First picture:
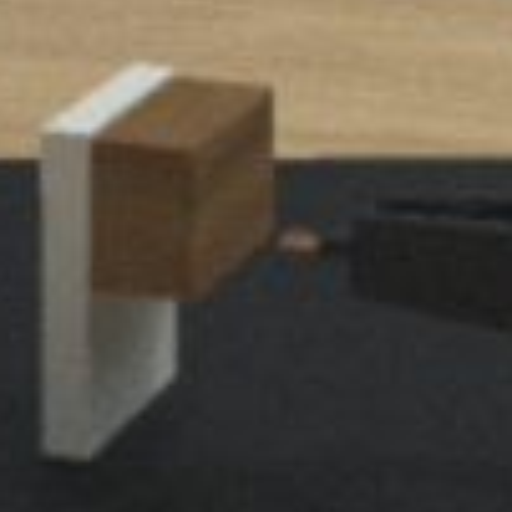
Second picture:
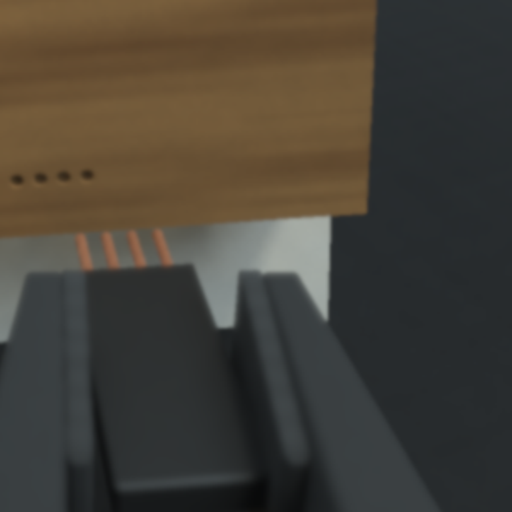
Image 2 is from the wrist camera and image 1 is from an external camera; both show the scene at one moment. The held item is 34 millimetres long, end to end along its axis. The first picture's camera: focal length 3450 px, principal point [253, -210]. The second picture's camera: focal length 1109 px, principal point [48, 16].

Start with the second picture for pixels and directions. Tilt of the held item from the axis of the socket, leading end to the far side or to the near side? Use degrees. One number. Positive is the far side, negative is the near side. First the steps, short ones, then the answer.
Leading end at [118, 235]
30 mm back along its center line: [182, 461]
If it were straight, that would be at [141, 481]
The difference has a component of 16.3 px to the near side
At about 9.92 px/mm, that's 16.3 / 9.92 = 1.6 mm
Its back end leans asin(1.6 / 30) = 3° that way, so its leading end points to the far side
Answer: 3
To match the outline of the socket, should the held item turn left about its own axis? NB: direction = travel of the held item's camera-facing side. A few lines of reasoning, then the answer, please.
Across its leading end, its midline runs from [75, 238] to [161, 233]
Matched to the socket, that would run from [75, 241] to [161, 230]
So it's rolled about 5° right
Answer: Yes
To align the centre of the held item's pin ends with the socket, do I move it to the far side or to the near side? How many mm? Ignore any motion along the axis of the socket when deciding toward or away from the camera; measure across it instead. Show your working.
The second picture: leading end at [118, 235], socket at [51, 178]
The first picture: leading end at [283, 240], socket at [214, 246]
Let g be the gap along the axis, d the offset away from the second picture's camera, and s the offset to the right in the second picture
s ≈ 6.6 mm
In the second picture it looks 5.6 mm out along the axis: 0.55 g + 0.83 d - 0.04 s = 5.6
In the first picture it looks 12.9 mm out along the axis: 0.95 g + 0.1 d + 0.31 s = 12.9
Solving: g = 11.5 mm, d = -0.5 mm
Answer: Far side, 0.5 mm
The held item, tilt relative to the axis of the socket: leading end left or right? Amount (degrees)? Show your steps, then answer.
Leading end at [118, 235]
30 mm back along its center line: [182, 461]
If it were straight, that would be at [141, 481]
The difference has a component of 41.6 px right
At about 13.62 px/mm, that's 41.6 / 13.62 = 3.1 mm
Its back end leans asin(3.1 / 30) = 6° that way, so its leading end points left
Answer: Left, 6°
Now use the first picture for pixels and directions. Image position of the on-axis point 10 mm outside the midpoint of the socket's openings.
[264, 252]
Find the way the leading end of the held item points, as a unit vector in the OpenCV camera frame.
[-0.97, 0.00, 0.24]
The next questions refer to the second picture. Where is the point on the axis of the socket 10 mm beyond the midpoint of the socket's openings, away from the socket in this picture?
[52, 234]
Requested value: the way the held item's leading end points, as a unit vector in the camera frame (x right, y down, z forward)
[-0.10, -0.37, 0.92]
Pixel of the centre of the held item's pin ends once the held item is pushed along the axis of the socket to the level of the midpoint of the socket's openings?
[112, 171]
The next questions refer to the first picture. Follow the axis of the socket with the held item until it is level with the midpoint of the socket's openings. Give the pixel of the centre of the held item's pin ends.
[225, 233]
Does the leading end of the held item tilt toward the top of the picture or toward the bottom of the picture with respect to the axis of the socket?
Down
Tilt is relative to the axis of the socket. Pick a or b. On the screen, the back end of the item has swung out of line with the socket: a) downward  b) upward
b
